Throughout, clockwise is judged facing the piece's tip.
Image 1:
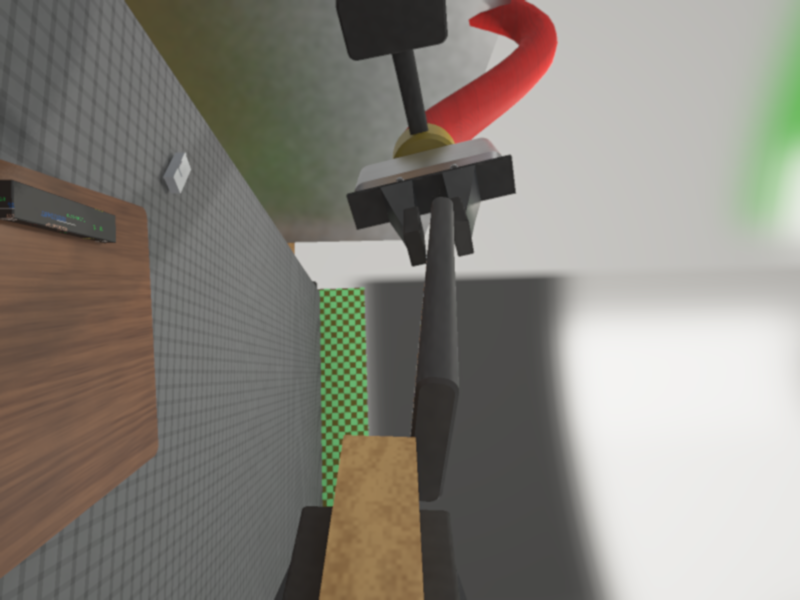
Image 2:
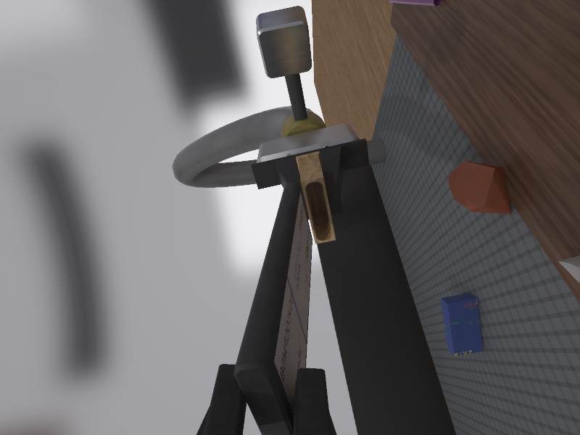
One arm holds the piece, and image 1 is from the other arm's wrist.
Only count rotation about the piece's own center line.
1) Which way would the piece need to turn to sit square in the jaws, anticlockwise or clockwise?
Anticlockwise
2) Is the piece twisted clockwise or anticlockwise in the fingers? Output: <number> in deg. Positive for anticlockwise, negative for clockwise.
-17
